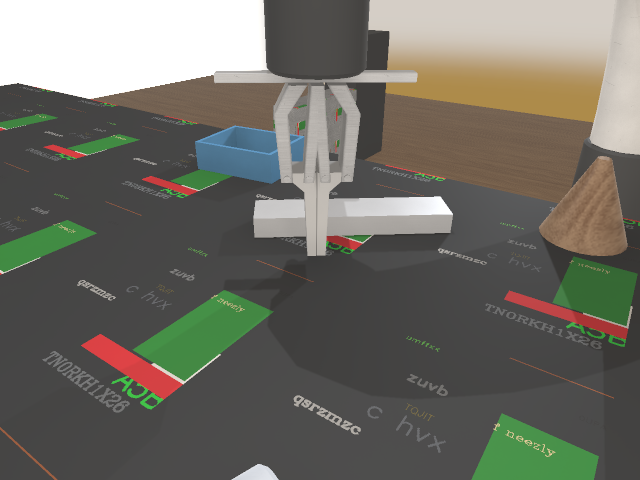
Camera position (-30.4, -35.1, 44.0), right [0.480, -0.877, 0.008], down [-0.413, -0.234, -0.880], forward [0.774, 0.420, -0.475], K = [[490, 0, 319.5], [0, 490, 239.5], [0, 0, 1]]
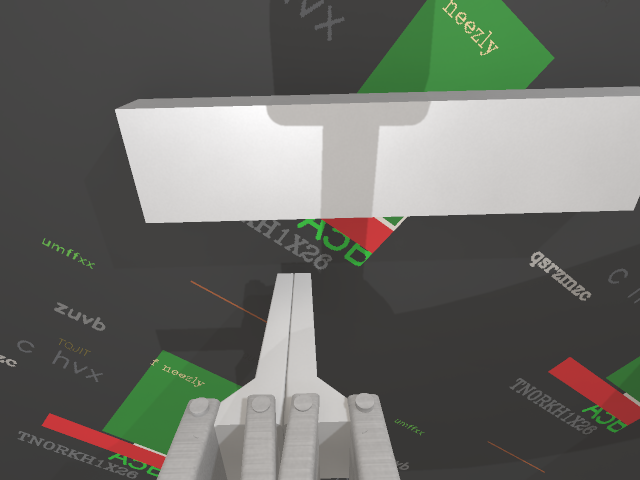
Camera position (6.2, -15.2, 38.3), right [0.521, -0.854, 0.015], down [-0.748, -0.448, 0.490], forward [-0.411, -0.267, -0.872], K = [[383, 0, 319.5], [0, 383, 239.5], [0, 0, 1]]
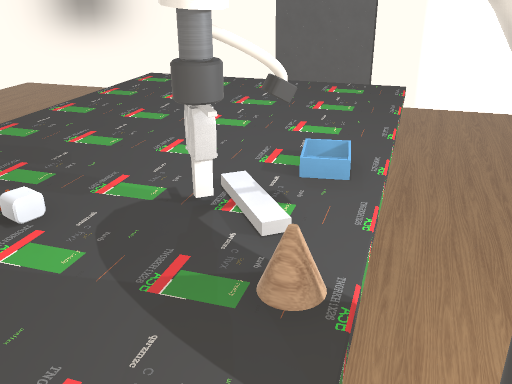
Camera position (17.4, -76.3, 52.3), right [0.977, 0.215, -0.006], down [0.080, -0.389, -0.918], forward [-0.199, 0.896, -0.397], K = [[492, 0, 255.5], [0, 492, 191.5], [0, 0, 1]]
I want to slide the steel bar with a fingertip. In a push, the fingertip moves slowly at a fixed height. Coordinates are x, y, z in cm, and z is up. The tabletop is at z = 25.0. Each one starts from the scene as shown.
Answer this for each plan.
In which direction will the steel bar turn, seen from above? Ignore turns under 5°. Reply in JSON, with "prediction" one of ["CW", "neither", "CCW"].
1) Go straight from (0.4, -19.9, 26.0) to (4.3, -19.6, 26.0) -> {"prediction": "neither"}
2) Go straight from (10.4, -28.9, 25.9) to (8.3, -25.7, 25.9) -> {"prediction": "neither"}
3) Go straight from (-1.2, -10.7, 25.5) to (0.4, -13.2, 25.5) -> {"prediction": "neither"}
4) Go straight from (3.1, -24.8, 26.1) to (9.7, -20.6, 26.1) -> {"prediction": "CCW"}
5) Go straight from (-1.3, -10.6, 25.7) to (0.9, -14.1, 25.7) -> {"prediction": "neither"}
